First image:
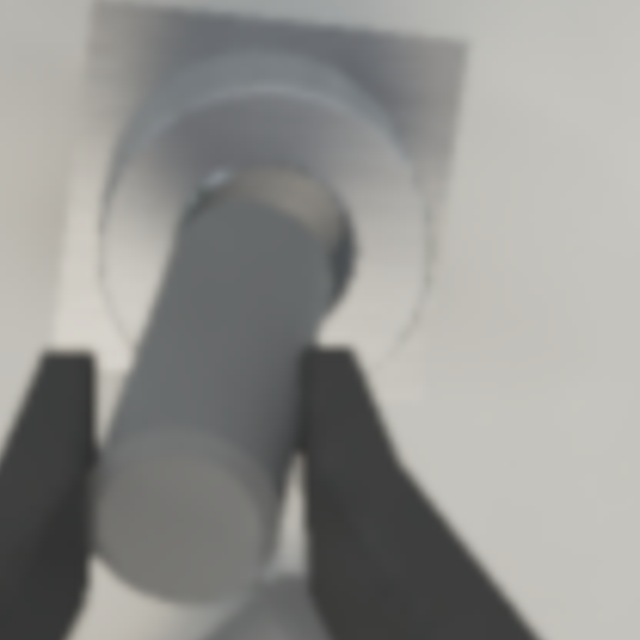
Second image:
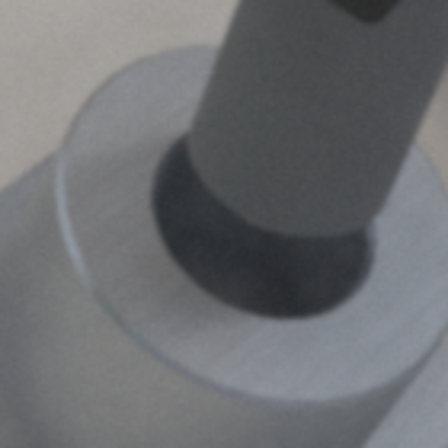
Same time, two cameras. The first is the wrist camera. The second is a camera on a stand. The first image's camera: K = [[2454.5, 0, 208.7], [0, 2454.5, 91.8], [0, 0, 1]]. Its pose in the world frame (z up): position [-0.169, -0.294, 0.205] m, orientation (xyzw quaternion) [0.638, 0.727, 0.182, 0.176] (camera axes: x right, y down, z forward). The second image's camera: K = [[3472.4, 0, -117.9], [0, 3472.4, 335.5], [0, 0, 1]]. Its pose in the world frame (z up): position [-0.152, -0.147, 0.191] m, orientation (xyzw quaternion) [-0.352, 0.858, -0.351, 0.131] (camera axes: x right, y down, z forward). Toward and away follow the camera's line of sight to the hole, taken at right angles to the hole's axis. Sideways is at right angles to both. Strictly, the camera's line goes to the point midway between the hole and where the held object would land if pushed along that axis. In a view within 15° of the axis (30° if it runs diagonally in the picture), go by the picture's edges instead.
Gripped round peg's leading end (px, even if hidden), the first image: [250, 270]
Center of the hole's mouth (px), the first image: [265, 253]
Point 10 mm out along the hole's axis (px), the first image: [270, 286]
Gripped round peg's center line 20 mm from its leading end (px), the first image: [218, 383]
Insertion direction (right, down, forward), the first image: [-0.01, -0.19, 0.98]
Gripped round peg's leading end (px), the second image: [283, 175]
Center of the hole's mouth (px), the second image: [264, 217]
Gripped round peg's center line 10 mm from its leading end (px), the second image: [331, 59]
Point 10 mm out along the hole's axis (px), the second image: [319, 130]
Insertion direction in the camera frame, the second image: [-0.25, 0.50, 0.83]
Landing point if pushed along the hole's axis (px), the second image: [267, 199]
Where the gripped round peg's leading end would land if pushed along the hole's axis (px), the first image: [249, 260]
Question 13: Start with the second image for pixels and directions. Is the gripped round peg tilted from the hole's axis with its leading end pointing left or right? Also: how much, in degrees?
8° right
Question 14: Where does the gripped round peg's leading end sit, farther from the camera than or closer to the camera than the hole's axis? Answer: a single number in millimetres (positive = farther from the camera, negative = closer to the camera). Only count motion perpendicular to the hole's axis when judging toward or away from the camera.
1.4
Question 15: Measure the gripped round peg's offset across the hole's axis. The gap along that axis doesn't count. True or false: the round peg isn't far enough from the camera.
False
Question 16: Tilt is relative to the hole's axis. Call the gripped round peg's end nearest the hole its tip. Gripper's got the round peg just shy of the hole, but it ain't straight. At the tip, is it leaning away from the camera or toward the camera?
Toward
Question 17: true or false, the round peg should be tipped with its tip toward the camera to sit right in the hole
false
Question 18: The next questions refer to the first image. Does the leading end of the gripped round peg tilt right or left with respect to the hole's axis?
Right
